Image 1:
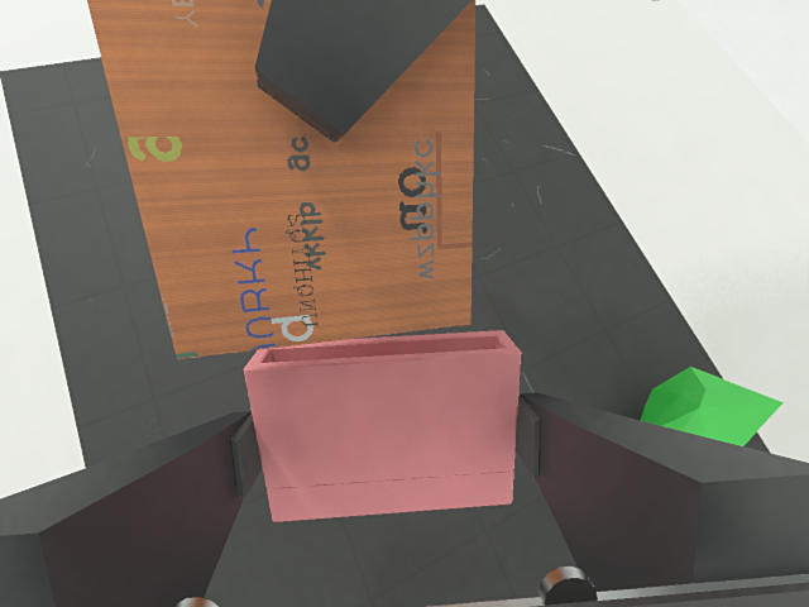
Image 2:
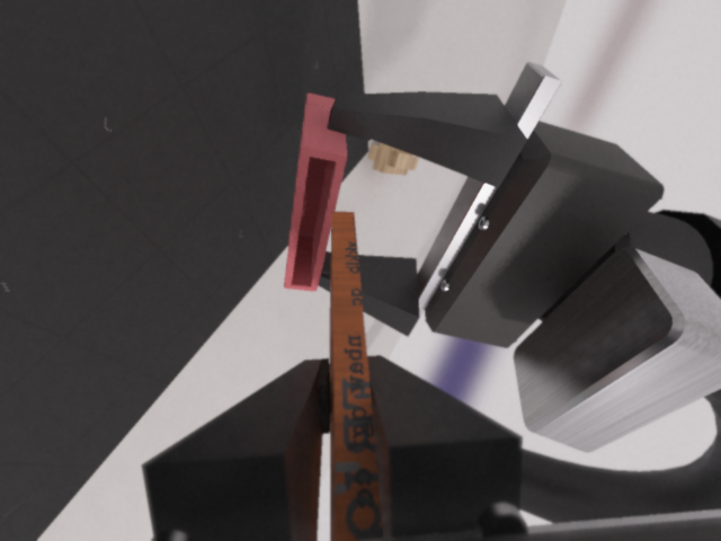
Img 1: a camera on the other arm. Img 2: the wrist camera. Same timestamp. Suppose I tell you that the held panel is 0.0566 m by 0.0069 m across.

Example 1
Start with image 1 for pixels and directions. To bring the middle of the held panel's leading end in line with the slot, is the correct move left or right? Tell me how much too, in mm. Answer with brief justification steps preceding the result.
Leading end at [334, 334], slot at [384, 347]
Gap along the axis ≈ 9.3 mm
Pushed straight in, it lands at [338, 375]
Its miss has a component of 47.6 px left
Scale that way ≈ 4.41 px/mm
Offset = 47.6 / 4.41 = 10.8 mm
Final answer: Right, 10.8 mm
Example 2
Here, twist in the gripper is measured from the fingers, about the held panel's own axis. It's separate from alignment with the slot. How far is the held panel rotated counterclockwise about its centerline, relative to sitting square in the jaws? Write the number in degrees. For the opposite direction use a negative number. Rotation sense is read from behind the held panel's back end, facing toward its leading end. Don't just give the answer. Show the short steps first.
Across its leading end, its midline runs from [183, 352] to [464, 319]
Square in the fingers, that would run from [179, 357] to [460, 315]
So it's rolled about 5° clockwise
Final answer: -5
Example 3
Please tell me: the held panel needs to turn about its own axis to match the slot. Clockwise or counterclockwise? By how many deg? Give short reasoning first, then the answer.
Across its leading end, its midline runs from [183, 352] to [464, 319]
Matched to the slot, that would run from [193, 342] to [471, 326]
So it's rolled about 9° counterclockwise
Final answer: Clockwise, 9°
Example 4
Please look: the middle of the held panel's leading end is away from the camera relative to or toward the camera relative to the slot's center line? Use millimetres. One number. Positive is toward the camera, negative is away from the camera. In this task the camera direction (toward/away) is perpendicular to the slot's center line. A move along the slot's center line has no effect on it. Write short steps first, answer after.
Image 1: leading end at [334, 334], slot at [384, 347]
Image 2: leading end at [339, 274], slot at [310, 233]
Let g be the gap along the axis, d the offset away from image 1's camera, and s the offset to the right in image 1
s ≈ -10.8 mm
In image 1 it looks 3.4 mm out along the axis: 0.91 g + 0.41 d + 0.03 s = 3.4
In image 2 it looks 11.7 mm across the axis (right is positive): -1.0 d = 11.7
Solving: g = 9.4 mm, d = -11.7 mm
Final answer: 11.7
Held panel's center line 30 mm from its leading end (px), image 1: [317, 180]
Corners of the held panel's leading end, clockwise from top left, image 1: [189, 345], [459, 314], [470, 324], [177, 360]
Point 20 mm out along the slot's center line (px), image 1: [379, 267]
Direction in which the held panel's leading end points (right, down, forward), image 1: [0.04, 0.95, 0.31]
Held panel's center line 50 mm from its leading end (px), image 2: [344, 411]
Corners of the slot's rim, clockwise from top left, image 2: [309, 157], [335, 162], [310, 287], [291, 284]
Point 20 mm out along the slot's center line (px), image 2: [307, 273]
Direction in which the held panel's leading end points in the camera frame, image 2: [-0.07, -0.72, 0.70]
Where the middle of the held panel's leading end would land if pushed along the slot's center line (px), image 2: [339, 257]
